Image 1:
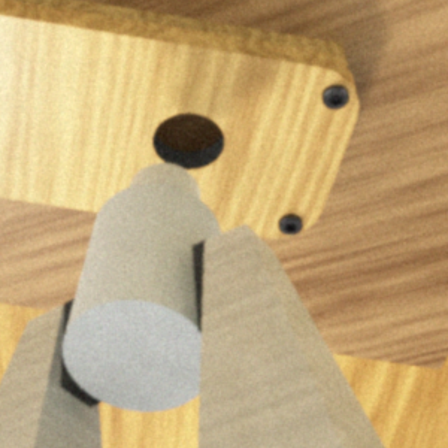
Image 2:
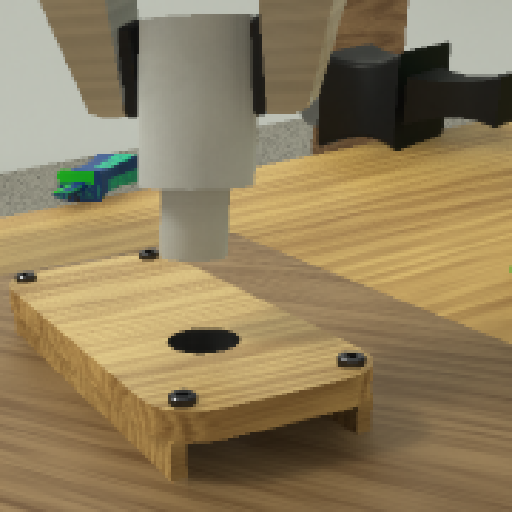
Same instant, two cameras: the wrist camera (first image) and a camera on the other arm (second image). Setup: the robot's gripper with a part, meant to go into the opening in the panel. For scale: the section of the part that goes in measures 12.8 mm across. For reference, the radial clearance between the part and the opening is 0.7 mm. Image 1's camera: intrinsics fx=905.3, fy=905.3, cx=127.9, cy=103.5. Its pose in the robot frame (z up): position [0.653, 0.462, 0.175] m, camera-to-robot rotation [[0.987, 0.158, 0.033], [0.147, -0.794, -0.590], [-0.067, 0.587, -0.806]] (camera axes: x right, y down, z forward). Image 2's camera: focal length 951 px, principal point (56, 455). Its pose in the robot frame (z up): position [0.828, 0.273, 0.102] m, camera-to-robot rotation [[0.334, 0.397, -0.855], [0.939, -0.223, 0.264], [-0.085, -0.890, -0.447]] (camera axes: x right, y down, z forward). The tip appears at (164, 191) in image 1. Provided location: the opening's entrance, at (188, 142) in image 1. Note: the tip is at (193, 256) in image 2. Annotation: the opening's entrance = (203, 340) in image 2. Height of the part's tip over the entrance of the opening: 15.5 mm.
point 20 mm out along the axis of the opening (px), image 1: (187, 212)
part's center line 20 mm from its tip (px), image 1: (153, 262)
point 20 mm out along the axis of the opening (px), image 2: (201, 237)
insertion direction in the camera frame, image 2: [0.09, 0.89, 0.45]
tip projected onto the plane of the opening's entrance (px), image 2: (194, 333)
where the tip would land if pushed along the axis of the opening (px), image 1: (167, 137)
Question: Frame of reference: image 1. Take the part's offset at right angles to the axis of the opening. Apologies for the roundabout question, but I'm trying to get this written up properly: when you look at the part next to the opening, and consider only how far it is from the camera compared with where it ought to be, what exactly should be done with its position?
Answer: Move it farther from the camera
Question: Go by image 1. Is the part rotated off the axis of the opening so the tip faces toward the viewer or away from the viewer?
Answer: away
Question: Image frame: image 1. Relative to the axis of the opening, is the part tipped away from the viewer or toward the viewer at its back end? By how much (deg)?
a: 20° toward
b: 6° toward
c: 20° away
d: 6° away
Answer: b
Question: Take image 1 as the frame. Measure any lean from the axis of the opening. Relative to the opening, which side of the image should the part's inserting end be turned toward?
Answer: Left
